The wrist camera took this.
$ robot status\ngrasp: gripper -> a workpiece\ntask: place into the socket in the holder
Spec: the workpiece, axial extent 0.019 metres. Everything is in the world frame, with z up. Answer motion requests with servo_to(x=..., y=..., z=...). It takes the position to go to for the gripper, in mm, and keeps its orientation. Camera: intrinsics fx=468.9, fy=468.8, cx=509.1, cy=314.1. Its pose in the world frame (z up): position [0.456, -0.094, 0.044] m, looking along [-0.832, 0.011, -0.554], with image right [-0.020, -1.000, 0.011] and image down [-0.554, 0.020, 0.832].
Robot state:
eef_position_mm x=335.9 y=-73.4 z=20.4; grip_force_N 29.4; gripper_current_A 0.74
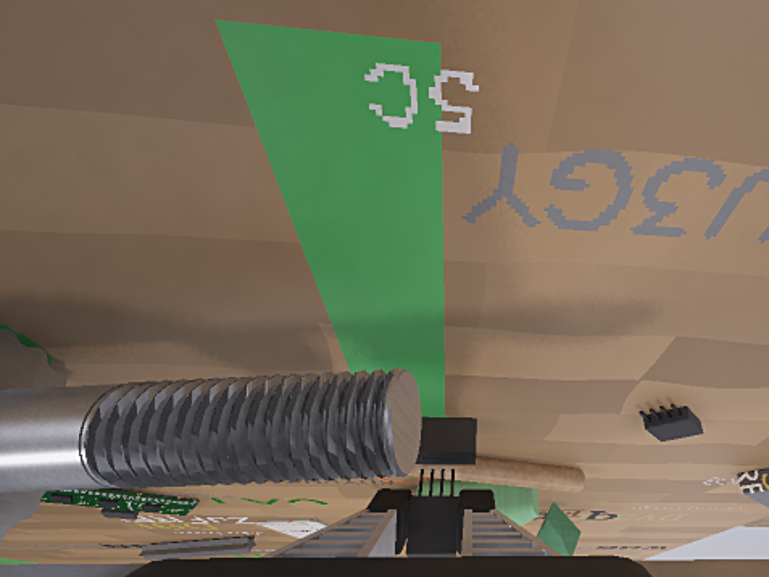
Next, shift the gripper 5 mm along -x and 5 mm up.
servo_to(x=330.9, y=-73.4, z=25.4)

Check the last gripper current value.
0.74 A
